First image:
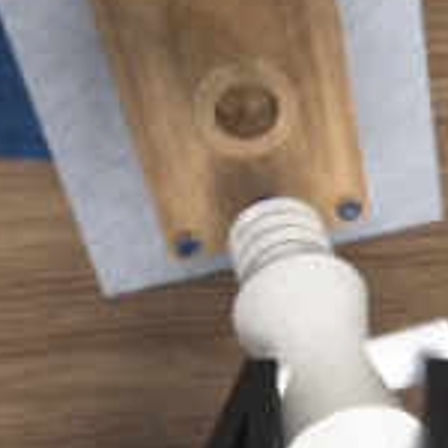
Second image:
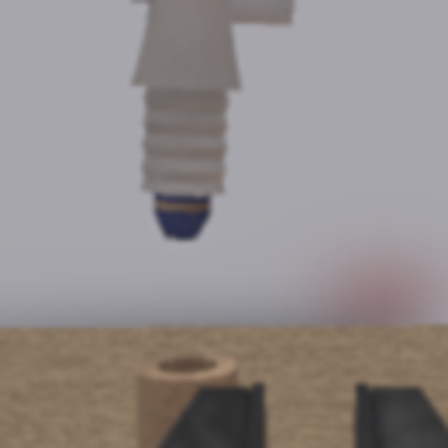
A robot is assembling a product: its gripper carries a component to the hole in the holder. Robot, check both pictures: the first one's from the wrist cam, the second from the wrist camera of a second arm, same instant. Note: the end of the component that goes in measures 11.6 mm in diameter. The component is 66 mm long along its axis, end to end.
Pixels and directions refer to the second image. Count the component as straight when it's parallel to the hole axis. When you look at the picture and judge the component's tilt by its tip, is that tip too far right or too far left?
The tip is too far left.
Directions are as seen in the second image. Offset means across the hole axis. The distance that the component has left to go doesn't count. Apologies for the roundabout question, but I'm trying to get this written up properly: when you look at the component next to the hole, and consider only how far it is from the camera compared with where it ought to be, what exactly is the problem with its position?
It's too close to the camera
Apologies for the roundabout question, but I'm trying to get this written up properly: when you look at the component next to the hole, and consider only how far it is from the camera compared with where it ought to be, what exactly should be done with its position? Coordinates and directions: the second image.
Move it farther from the camera
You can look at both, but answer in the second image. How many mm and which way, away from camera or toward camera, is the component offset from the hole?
4.4 mm toward the camera.
